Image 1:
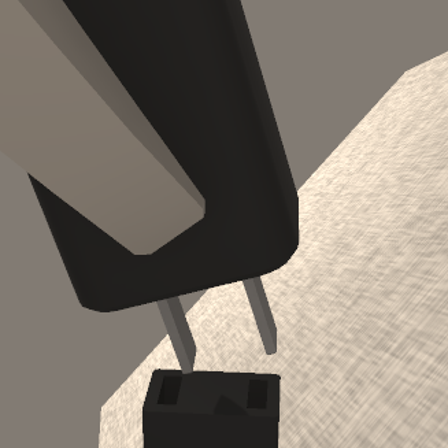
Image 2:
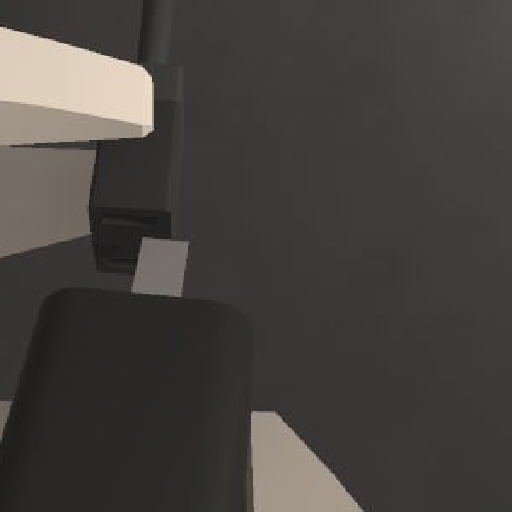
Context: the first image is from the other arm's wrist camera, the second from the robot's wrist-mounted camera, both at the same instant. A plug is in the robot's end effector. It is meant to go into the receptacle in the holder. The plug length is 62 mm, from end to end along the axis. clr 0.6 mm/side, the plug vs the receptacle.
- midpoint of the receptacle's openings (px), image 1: (213, 391)
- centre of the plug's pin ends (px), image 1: (231, 353)
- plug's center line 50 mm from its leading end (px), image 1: (121, 33)
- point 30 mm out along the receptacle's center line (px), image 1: (216, 197)
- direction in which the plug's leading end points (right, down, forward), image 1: [0.27, 0.90, 0.33]
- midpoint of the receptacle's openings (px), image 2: (131, 243)
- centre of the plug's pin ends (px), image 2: (164, 274)
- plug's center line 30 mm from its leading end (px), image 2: (132, 456)
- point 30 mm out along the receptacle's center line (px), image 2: (107, 456)
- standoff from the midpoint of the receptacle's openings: 4 mm
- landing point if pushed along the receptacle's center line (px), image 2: (166, 252)
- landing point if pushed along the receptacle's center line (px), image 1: (231, 374)
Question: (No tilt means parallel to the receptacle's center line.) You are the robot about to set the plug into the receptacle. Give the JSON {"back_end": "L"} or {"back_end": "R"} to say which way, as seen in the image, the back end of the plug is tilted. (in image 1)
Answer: {"back_end": "L"}
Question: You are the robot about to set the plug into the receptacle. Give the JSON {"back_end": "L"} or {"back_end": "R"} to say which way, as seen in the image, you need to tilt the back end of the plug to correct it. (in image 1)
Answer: {"back_end": "R"}
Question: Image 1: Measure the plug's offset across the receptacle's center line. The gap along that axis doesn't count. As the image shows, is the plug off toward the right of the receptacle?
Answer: Yes
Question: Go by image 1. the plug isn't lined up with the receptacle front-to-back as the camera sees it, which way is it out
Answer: back, away from the camera
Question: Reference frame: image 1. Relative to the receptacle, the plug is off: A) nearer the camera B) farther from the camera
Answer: B
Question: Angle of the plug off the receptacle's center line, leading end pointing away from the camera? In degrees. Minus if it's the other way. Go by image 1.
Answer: 1
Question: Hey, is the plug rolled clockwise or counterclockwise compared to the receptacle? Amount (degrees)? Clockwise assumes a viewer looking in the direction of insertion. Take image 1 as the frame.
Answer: 0 deg
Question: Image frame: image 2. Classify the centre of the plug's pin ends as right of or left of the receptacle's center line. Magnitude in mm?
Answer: right, 5 mm
